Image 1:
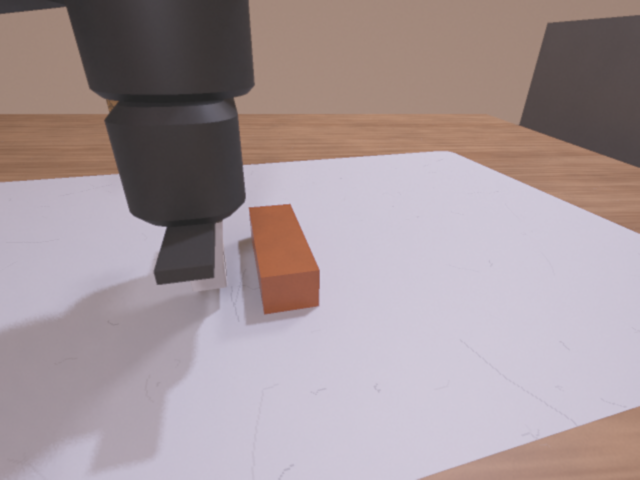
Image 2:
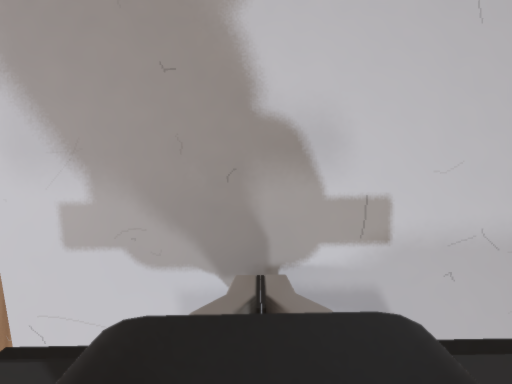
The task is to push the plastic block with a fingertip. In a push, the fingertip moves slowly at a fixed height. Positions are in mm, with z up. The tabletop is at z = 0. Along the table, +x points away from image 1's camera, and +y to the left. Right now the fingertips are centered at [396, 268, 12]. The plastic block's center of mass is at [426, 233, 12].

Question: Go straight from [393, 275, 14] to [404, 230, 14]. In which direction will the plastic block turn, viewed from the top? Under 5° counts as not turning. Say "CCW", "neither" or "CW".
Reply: CCW
